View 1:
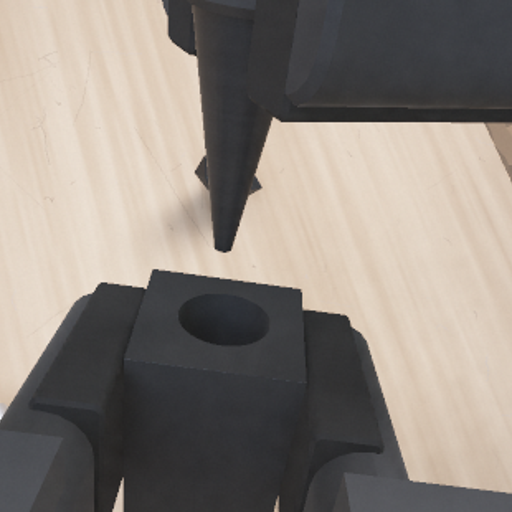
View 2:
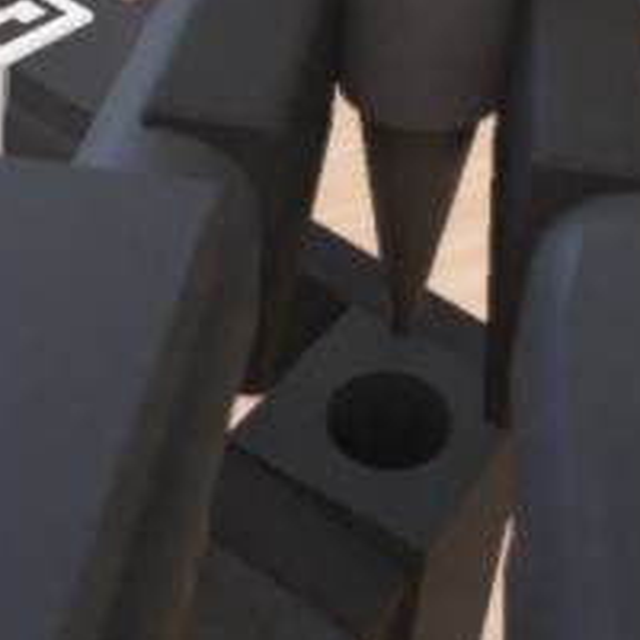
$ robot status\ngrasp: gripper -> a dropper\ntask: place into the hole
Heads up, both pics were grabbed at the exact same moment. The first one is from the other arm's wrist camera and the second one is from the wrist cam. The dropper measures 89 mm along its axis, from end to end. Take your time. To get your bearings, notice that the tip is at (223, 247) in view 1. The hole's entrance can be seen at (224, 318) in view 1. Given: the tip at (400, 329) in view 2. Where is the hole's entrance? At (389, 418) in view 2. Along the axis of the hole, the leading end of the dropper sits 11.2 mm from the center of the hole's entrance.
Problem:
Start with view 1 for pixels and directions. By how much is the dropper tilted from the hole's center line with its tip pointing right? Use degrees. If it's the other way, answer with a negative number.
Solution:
+1
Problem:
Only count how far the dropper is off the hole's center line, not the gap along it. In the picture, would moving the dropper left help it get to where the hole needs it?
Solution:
No
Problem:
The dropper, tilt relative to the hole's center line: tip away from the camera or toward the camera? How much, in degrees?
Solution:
2° away
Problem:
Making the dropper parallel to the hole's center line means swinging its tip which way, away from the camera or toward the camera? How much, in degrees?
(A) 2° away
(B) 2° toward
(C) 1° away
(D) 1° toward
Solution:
B
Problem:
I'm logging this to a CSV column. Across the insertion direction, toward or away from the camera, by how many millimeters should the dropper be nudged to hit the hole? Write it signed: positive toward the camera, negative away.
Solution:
-0.7
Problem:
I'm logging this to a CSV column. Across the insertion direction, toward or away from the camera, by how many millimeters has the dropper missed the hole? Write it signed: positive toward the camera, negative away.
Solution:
0.7
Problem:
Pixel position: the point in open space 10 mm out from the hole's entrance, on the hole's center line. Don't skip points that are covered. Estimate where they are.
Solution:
(232, 255)
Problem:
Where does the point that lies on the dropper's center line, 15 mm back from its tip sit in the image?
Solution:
(235, 129)
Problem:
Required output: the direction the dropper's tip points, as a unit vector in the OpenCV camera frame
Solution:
[-0.11, 0.73, 0.68]
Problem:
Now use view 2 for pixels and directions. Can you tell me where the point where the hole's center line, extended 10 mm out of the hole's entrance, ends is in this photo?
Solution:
(398, 348)
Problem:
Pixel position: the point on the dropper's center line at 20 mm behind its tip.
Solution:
(415, 162)
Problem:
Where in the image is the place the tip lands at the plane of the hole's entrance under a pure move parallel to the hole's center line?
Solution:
(390, 407)
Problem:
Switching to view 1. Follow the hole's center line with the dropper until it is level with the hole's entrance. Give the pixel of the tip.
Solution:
(214, 319)
